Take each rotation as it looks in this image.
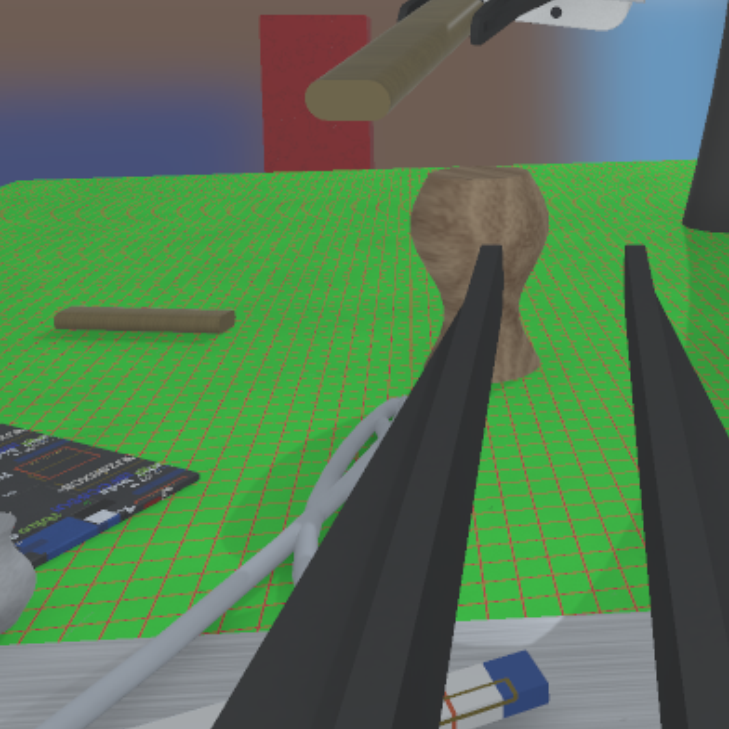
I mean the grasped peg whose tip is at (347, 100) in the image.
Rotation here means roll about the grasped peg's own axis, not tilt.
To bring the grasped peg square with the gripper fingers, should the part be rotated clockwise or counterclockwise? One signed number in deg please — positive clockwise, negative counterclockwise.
6.9

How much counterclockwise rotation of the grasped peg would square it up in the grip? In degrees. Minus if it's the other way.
-6.9
